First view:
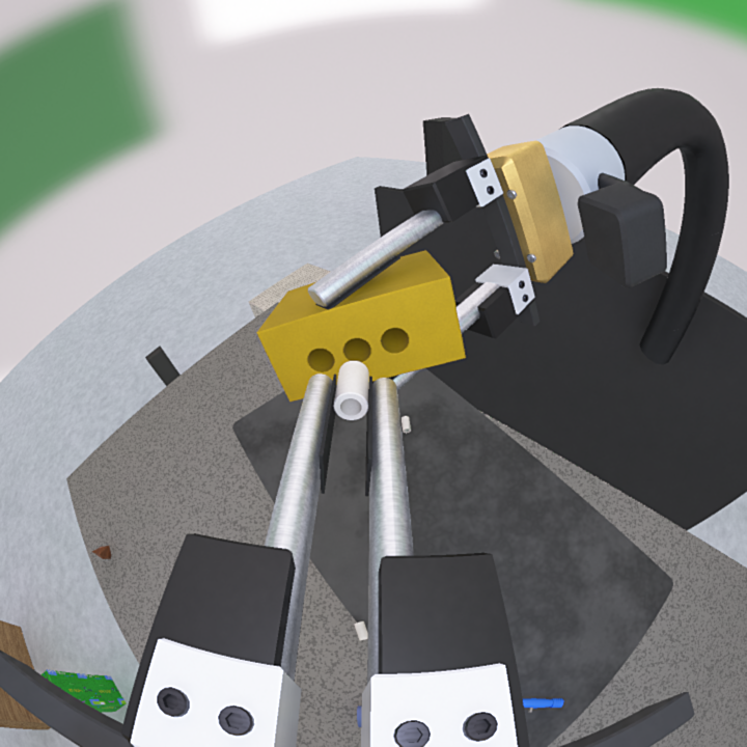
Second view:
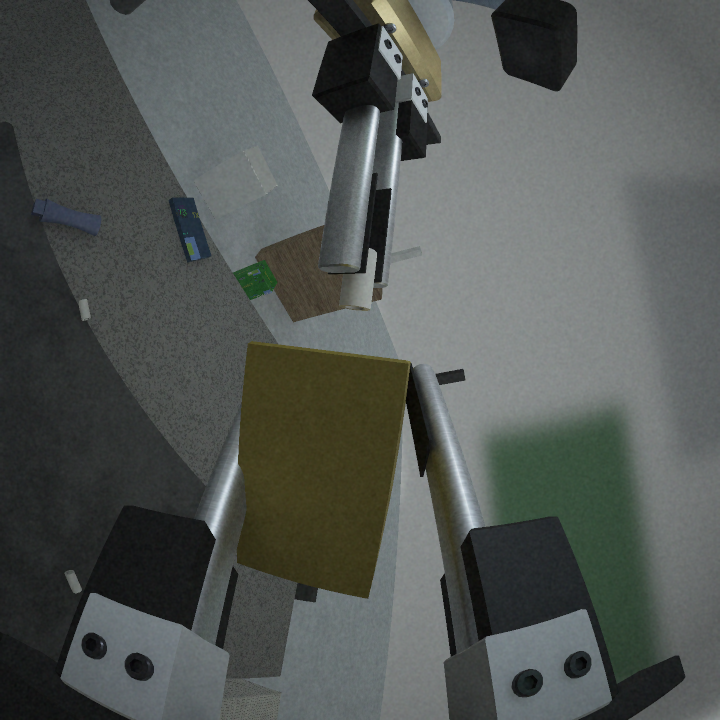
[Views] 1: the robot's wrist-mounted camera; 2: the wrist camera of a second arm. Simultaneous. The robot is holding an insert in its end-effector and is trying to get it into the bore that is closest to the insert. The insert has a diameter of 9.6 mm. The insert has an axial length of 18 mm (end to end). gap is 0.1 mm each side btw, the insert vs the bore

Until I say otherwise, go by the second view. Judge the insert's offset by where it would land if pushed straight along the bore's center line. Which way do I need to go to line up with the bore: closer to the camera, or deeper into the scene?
Closer to the camera.
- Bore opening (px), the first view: (357, 351)
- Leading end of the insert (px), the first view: (353, 373)
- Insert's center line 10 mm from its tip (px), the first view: (352, 391)
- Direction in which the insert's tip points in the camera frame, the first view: [0.02, -0.50, 0.86]
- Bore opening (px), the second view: (351, 353)
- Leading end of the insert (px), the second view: (354, 307)
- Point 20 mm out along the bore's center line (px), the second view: (360, 287)
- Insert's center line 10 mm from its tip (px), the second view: (358, 276)
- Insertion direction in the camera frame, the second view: [-0.12, 0.99, 0.02]
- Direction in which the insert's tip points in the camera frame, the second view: [-0.12, 0.99, 0.02]
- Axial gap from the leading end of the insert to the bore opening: 13.9 mm
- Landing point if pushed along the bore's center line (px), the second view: (349, 353)
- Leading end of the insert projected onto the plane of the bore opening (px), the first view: (355, 354)
